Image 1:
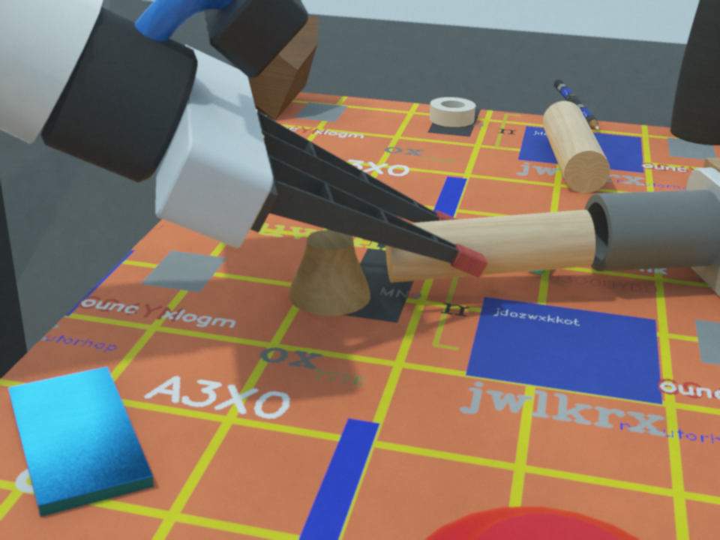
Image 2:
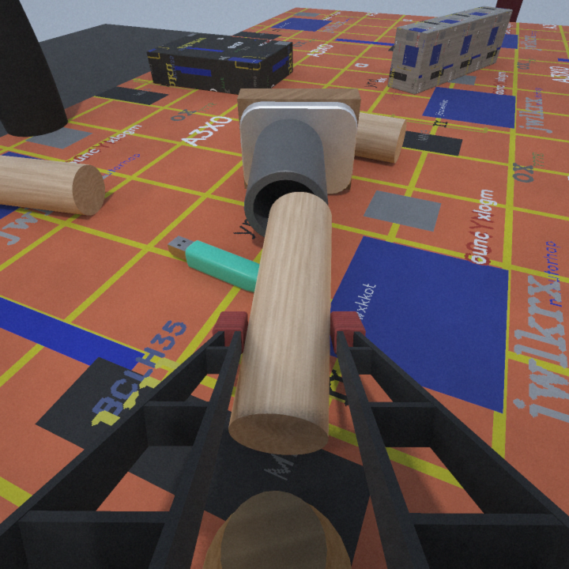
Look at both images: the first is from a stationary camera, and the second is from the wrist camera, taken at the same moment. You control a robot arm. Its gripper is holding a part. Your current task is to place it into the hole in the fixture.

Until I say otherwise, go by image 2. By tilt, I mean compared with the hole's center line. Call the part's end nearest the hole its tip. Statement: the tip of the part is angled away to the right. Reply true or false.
true
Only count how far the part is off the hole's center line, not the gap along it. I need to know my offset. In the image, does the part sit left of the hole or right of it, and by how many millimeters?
Right of it, 6.5 mm
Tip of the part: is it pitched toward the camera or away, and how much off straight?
Toward, 4.0°
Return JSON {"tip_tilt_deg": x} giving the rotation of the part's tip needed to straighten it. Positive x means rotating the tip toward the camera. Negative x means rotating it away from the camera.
{"tip_tilt_deg": -4.0}
